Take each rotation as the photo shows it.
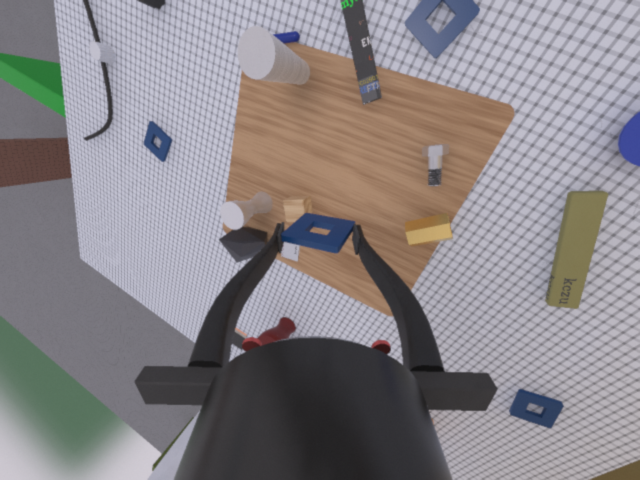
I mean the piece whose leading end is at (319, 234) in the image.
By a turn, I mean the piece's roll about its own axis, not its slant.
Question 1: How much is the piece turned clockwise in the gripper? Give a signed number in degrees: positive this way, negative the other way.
22
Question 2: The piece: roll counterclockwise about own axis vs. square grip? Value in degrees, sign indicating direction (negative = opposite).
-22
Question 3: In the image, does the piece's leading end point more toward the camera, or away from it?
away
